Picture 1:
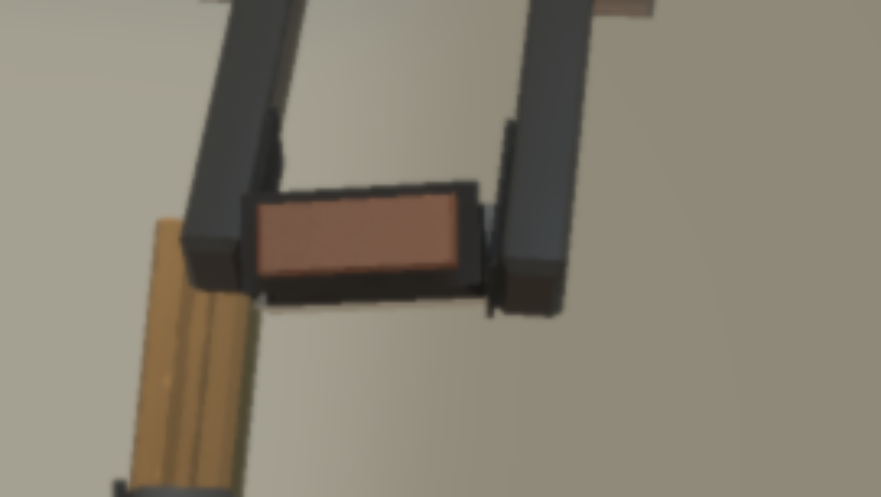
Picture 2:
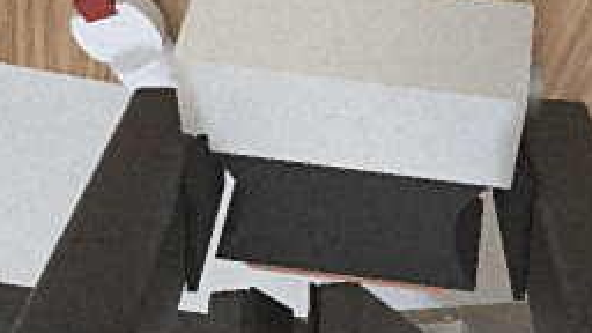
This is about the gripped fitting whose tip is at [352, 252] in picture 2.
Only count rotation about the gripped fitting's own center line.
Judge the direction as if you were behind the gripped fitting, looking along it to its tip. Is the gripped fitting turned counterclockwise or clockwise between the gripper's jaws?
Clockwise

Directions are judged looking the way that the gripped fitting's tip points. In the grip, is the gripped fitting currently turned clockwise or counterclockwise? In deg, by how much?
Clockwise, 7°

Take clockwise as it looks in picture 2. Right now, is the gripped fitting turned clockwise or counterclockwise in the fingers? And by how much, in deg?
Clockwise, 7°

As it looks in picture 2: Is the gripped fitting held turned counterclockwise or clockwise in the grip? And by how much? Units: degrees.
Clockwise, 7°
